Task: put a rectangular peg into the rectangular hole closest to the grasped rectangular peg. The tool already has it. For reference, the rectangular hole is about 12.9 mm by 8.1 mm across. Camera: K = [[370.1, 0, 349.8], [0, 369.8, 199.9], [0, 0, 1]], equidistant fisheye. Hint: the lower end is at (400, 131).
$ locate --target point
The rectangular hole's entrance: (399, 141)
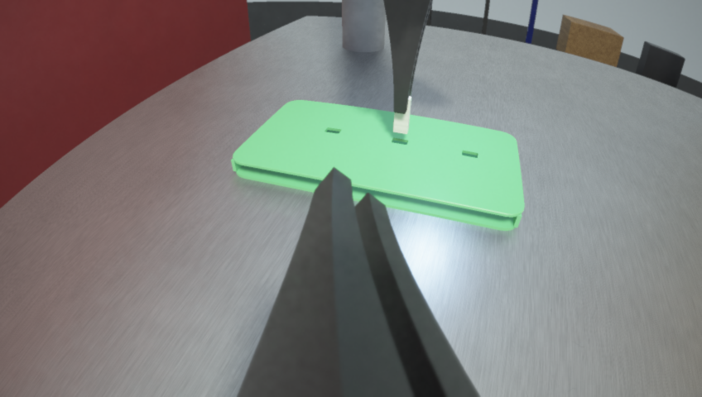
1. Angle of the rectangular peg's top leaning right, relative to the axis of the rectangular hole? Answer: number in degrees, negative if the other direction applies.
-0.1
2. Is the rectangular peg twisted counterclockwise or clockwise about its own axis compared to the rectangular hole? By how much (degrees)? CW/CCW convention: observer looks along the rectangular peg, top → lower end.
Unclear from this view: somewhere between 12.0° clockwise and 21.0° counterclockwise. I'd look again from closer, or from another side.
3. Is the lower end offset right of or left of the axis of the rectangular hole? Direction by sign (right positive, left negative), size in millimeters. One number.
0.0
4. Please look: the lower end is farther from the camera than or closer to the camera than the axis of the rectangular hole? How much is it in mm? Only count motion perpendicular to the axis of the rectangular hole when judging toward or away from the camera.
0.1 mm farther
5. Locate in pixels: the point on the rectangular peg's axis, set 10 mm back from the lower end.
(401, 119)
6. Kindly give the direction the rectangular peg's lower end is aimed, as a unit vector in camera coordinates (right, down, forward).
[0.00, 0.77, 0.63]
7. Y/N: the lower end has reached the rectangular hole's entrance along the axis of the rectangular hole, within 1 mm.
no
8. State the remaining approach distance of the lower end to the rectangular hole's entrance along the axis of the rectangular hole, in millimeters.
9.4 mm
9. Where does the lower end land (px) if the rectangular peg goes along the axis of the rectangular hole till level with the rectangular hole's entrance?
(399, 141)
